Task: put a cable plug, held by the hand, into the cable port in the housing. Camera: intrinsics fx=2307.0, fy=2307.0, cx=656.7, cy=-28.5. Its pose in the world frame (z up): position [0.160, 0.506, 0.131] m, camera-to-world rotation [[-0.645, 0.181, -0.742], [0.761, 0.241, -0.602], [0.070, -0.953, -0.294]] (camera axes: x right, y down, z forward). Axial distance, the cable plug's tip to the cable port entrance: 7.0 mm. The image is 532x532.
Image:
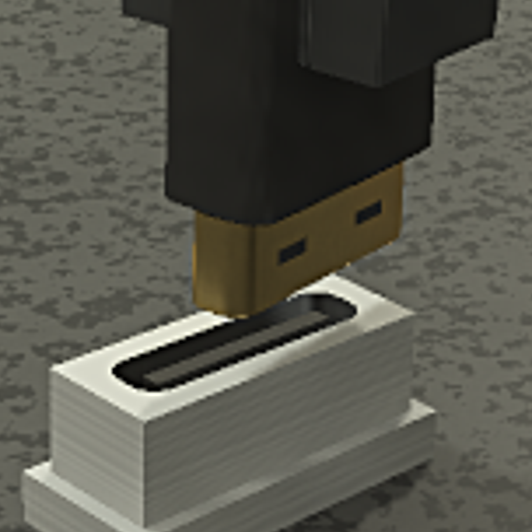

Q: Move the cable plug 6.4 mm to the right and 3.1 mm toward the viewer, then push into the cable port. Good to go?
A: No. That move goes the wrong way. Twist the cable plug 10 degrees clockwise, as seen from its rear end. Move the cable plug 6.4 mm to the left and 3.1 mm toward the viewer. Then push it straight in.

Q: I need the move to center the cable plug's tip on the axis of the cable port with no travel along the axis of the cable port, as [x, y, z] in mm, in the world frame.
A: [6.8, -1.9, 0.0]

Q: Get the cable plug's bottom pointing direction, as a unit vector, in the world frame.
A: [0.00, 0.00, -1.00]

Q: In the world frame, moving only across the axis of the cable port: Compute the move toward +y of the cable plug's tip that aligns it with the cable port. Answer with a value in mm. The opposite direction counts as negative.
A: -1.9
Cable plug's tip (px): (301, 267)
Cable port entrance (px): (239, 339)
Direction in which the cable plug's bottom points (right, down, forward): [-0.07, 0.95, 0.29]
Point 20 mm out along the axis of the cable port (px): (242, 165)
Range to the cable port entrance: 25.4 cm
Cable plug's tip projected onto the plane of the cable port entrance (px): (299, 326)
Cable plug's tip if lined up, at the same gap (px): (240, 279)
